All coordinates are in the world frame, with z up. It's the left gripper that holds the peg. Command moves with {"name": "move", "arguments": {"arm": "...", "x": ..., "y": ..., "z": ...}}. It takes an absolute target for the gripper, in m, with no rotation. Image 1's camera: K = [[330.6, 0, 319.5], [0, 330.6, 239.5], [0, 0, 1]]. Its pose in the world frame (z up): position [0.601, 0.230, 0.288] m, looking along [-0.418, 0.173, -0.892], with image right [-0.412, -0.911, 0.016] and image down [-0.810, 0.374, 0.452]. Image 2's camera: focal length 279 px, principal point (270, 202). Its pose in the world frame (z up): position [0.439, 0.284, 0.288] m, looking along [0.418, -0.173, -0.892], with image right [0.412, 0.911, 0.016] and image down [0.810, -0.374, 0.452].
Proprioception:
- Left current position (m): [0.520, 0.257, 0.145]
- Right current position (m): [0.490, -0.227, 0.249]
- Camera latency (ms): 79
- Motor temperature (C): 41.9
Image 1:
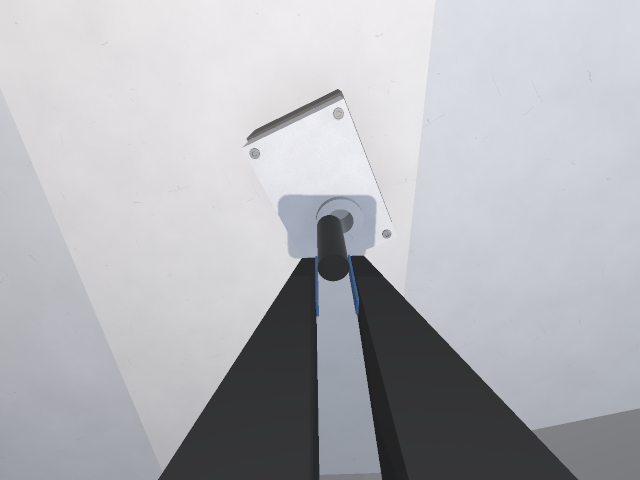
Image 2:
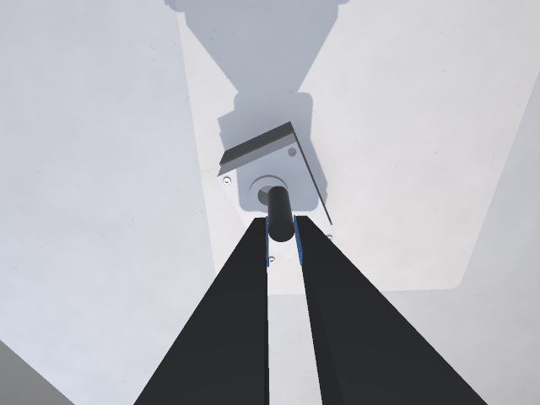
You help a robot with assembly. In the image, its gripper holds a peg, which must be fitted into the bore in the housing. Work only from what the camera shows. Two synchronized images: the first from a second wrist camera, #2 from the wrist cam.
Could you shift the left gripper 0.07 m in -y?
{"name": "move", "arguments": {"arm": "left", "x": 0.520, "y": 0.187, "z": 0.145}}
